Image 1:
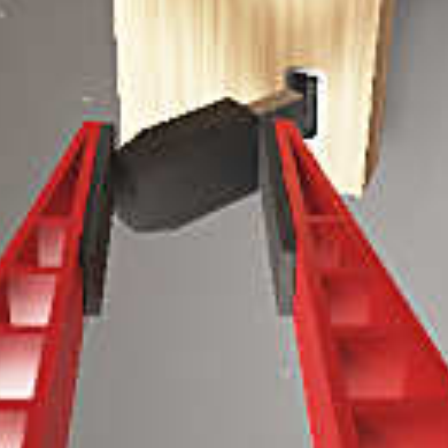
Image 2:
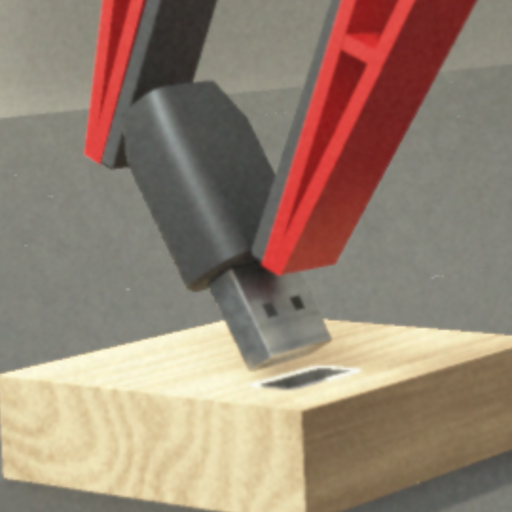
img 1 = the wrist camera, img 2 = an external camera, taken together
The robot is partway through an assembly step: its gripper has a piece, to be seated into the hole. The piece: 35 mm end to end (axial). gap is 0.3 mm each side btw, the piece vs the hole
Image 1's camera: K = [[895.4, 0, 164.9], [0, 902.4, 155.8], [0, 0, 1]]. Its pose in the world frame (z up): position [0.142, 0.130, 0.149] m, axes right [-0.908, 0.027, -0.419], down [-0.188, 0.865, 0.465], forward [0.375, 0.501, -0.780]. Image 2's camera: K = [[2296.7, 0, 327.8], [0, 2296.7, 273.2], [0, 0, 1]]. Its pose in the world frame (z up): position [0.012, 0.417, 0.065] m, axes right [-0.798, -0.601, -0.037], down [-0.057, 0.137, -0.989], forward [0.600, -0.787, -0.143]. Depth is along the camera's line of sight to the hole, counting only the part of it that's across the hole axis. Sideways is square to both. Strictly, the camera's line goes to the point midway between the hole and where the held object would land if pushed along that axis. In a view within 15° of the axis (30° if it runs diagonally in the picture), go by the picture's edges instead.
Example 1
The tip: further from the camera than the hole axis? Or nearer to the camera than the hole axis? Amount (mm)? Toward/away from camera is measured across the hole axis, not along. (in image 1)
further, 2 mm

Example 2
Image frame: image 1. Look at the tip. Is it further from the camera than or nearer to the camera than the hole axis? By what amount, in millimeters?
further, 2 mm

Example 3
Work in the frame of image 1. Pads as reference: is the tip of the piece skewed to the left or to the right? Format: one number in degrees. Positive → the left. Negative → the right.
-53.0

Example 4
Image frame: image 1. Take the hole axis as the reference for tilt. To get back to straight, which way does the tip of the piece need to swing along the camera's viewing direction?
Away from the camera

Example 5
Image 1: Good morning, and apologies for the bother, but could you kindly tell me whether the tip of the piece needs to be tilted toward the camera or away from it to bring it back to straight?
Away

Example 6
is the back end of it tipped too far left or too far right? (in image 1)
left
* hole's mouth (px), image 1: (303, 106)
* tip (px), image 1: (295, 122)
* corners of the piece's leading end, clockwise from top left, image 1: (287, 86), (305, 96), (302, 157), (285, 147)
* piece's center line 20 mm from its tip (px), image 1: (204, 160)
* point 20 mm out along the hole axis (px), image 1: (265, 160)
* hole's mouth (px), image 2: (305, 378)
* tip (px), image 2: (291, 356)
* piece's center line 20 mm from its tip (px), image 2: (221, 209)
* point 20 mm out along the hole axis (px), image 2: (299, 213)
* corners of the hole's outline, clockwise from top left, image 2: (256, 385), (320, 367), (353, 370), (290, 389)
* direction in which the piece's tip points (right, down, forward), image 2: [0.43, 0.89, -0.16]
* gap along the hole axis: 3 mm
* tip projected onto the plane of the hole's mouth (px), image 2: (292, 380)
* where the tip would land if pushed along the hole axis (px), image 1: (300, 115)

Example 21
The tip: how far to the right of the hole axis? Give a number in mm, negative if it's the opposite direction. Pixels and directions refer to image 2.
-2
